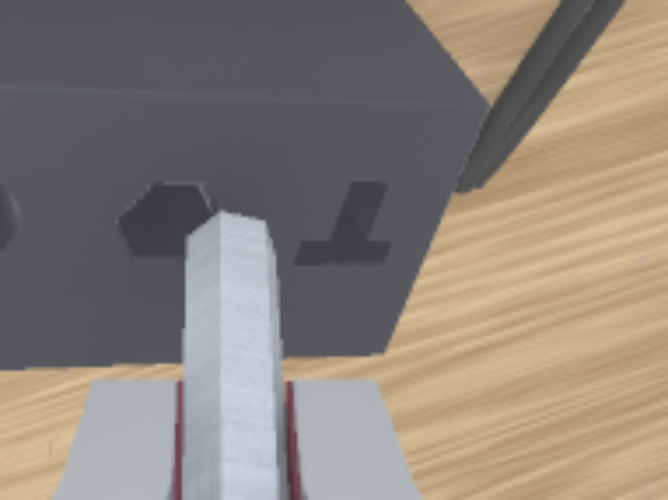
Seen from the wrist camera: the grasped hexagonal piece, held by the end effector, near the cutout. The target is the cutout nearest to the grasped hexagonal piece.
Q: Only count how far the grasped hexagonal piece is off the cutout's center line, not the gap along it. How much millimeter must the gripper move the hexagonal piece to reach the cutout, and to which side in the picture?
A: 6.3 mm to the left
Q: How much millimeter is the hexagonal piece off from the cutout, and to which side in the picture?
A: 6.3 mm to the right
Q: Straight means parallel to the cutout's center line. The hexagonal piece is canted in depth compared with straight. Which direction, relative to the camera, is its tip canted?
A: Away from the camera
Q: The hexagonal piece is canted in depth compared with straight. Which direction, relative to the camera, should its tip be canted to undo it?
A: Toward the camera
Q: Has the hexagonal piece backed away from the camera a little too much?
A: Yes
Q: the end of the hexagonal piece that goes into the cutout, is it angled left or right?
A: right
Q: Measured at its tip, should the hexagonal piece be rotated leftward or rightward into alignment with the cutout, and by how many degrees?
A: Leftward, 16°
